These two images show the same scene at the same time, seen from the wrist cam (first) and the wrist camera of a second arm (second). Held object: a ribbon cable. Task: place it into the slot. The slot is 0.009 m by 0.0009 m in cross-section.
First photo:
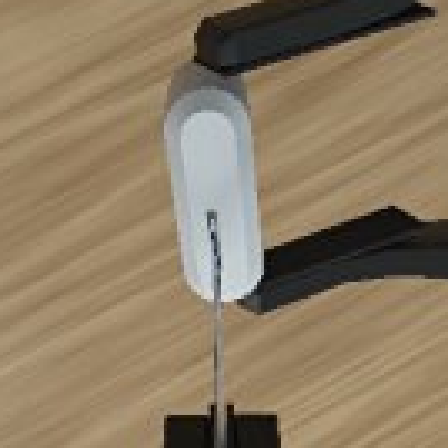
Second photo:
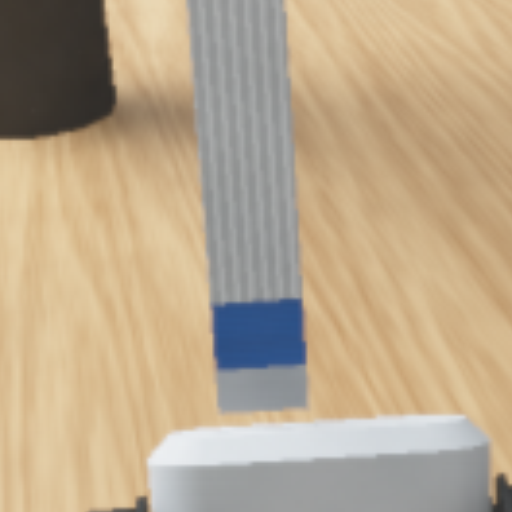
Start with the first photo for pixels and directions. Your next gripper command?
It's lined up and straight, so slide it straight in.
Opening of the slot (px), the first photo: (214,241)
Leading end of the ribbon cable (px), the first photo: (215,246)
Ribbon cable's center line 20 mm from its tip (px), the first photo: (217,319)
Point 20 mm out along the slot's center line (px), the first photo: (216,312)
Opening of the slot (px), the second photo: (265,428)
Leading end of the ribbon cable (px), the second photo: (264,411)
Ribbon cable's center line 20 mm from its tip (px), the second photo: (248,186)
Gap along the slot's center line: 1.6 mm
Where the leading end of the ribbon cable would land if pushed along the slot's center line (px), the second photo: (265,428)
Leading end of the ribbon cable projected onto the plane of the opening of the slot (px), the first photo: (215,241)
